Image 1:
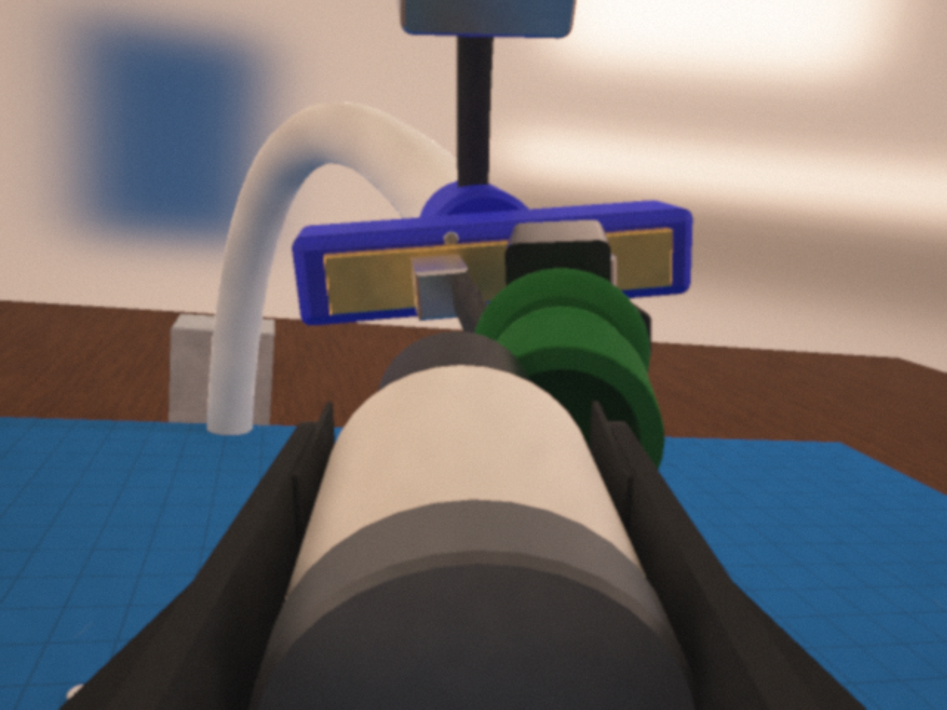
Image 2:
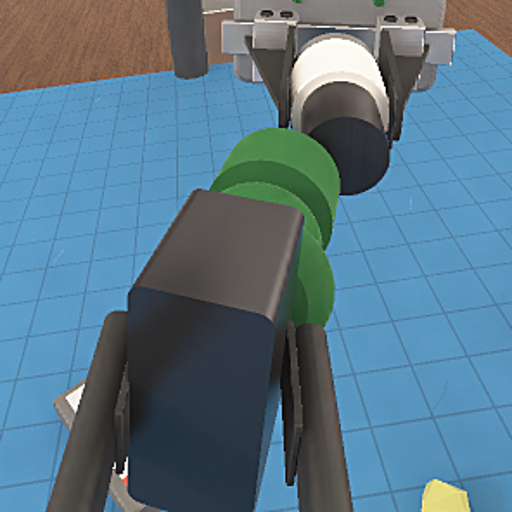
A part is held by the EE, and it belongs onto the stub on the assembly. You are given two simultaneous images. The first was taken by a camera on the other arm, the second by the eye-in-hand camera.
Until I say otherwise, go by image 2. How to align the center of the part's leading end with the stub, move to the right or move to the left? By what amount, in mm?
17.4 mm right
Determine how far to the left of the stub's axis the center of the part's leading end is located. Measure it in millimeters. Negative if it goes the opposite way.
17.4
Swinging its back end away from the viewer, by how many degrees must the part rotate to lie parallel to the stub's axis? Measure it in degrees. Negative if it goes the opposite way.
1
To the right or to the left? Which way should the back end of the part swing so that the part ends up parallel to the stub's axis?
right
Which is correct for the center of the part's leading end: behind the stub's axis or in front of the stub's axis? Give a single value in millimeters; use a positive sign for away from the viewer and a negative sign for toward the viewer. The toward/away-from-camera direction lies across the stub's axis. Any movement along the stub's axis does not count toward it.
5.7
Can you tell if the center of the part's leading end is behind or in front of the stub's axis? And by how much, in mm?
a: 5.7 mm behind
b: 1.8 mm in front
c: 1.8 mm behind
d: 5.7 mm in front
a
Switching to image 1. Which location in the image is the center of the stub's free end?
[455, 407]
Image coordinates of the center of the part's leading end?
[561, 442]
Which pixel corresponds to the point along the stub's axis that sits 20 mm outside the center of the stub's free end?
[453, 366]
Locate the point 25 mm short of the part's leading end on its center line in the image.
[560, 387]
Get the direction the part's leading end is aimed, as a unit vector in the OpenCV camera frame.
[-0.11, 0.31, -0.94]
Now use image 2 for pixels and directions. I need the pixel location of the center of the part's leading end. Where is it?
[281, 180]
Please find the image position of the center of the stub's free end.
[345, 157]
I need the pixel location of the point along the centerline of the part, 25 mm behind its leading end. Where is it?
[262, 231]
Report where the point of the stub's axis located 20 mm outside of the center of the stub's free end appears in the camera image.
[350, 195]
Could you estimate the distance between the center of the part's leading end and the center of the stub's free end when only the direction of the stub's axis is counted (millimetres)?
2.4
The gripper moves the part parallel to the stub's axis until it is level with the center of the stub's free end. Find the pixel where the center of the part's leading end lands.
[281, 176]
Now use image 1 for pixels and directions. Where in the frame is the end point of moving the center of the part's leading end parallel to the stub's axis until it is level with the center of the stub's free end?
[564, 448]
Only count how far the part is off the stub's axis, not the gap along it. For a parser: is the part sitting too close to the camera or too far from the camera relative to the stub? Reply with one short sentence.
It is too far from the camera.
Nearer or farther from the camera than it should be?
farther
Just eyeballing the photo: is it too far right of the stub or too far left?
It's too far right.
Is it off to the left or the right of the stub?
right
